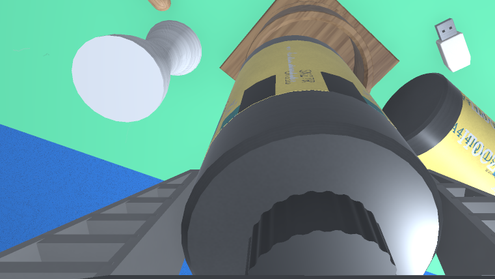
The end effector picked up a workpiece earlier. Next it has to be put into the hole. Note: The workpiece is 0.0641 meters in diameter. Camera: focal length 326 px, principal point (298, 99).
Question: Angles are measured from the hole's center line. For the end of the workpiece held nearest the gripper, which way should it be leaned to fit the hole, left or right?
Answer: left

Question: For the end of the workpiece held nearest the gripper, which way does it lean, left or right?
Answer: right

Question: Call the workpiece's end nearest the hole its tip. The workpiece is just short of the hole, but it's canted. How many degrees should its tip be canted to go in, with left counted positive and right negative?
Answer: -3.7°

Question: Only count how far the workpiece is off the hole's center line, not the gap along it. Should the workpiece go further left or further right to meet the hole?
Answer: right

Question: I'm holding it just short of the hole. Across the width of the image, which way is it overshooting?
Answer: To the left.

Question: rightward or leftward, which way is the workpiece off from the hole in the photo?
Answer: leftward

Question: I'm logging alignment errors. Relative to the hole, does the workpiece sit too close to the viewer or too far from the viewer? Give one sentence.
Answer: It sits too far from the viewer.

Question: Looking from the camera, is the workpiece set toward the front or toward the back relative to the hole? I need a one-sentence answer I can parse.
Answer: It is set toward the back.

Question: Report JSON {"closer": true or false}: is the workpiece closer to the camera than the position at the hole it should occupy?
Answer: {"closer": false}
